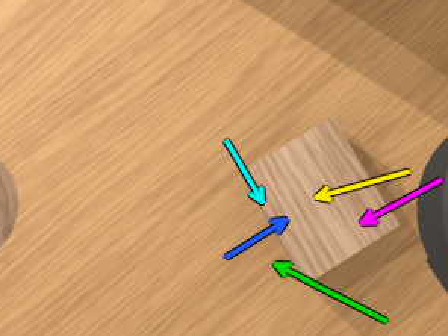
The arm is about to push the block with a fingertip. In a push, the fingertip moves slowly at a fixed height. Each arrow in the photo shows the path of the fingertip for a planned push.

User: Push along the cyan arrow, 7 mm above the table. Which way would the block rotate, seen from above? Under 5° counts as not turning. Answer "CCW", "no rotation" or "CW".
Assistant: CCW

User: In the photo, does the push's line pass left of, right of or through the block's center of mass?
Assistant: Left of it

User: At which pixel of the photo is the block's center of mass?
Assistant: [316, 199]

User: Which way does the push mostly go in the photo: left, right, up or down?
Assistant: down

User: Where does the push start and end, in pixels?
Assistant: From [226, 141] to [262, 201]
